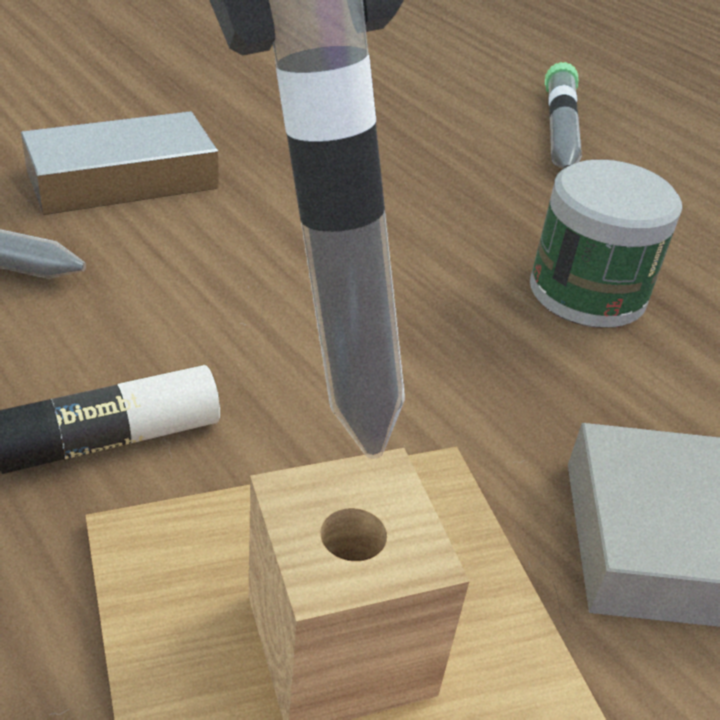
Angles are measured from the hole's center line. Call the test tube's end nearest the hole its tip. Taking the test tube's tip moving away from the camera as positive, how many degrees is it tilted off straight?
-7.1°
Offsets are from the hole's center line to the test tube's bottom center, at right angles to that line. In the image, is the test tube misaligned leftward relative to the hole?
No
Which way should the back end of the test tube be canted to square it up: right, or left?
It should be canted right.
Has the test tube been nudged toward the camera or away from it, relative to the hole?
Toward it
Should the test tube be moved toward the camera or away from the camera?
away from the camera
